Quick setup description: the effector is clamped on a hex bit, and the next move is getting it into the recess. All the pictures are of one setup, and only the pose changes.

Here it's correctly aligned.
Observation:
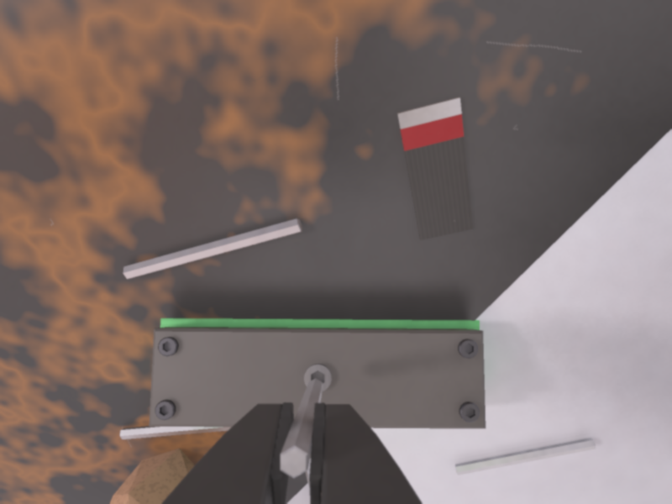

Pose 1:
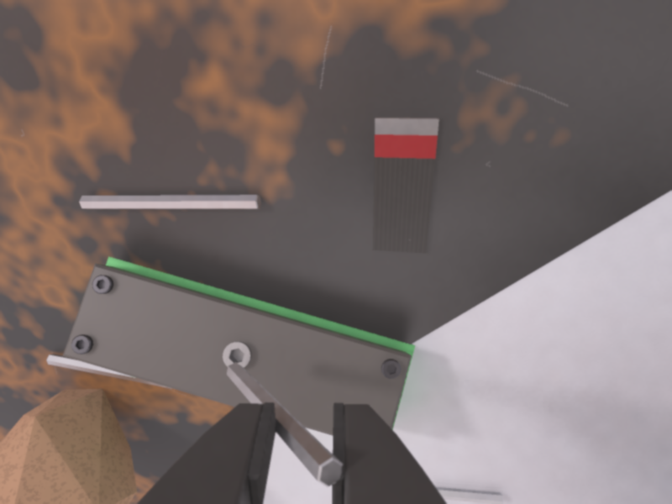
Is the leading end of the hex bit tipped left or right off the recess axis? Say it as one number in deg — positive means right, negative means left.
-27
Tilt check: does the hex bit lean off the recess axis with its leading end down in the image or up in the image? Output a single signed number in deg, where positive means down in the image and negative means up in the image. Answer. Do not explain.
-7
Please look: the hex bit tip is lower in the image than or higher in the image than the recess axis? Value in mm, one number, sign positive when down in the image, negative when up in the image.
2
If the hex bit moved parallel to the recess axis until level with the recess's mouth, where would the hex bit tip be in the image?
(246, 362)

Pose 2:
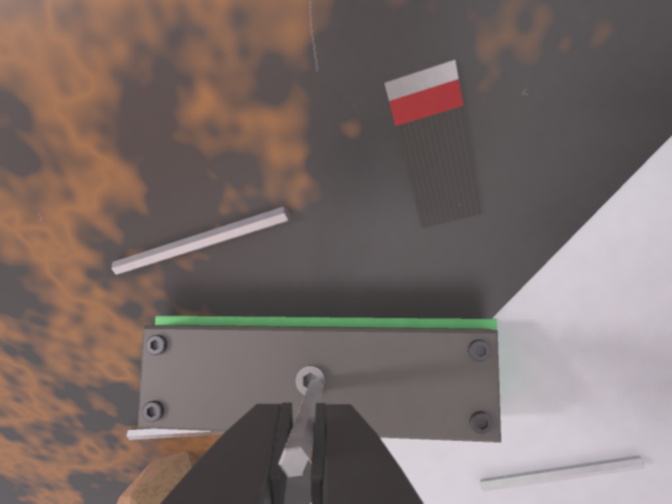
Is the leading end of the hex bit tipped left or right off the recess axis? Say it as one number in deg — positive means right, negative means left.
-6
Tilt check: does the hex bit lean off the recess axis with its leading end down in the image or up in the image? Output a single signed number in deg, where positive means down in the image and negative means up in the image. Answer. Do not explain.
0
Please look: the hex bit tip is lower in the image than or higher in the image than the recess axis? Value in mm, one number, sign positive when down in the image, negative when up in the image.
1
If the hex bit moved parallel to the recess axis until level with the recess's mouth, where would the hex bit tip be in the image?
(316, 385)

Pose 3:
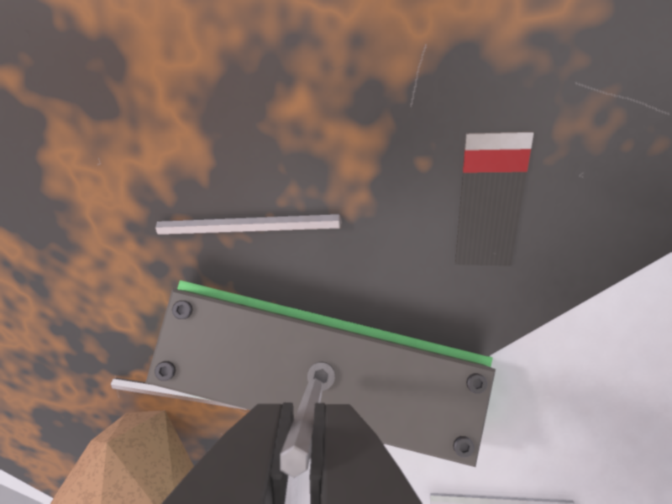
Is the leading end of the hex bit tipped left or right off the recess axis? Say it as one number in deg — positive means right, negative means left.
0
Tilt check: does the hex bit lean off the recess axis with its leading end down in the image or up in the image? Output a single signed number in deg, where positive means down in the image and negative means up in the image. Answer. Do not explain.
0
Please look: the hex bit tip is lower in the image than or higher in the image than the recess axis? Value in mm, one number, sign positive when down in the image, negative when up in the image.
1
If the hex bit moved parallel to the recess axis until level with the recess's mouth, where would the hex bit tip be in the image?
(317, 379)
